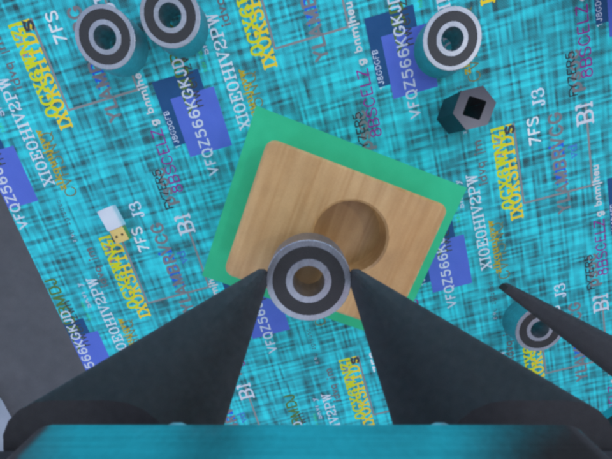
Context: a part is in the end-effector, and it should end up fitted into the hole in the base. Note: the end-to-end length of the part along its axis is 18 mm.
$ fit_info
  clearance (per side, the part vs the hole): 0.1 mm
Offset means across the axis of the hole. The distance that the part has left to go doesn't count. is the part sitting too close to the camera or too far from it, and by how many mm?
too far from the camera, 8.8 mm

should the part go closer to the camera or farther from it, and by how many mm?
closer to the camera, 8.8 mm

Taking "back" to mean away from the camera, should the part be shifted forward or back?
forward

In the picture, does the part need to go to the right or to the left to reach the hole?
It needs to go to the right.
